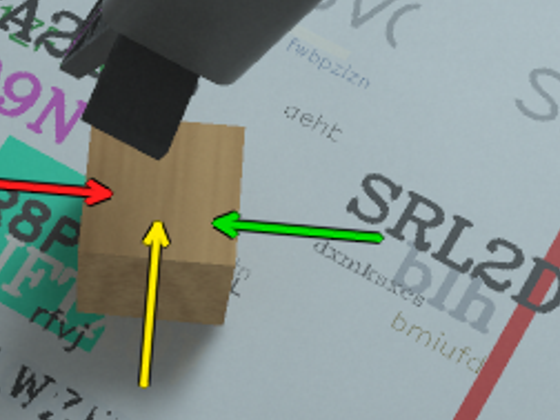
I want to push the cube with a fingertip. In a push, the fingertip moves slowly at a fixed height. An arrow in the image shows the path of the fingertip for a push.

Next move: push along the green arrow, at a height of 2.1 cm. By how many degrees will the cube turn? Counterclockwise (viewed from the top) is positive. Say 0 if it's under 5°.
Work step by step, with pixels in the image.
The push goes from [378, 238] to [216, 223].
In the image, it goes mostly left.
The center of mass is at [158, 221]. Projected to the push's height, it's at [159, 217].
The push's line passes through the center of mass.
Pushing left, through the center of mass, slides it with almost no turn.
Answer: 0
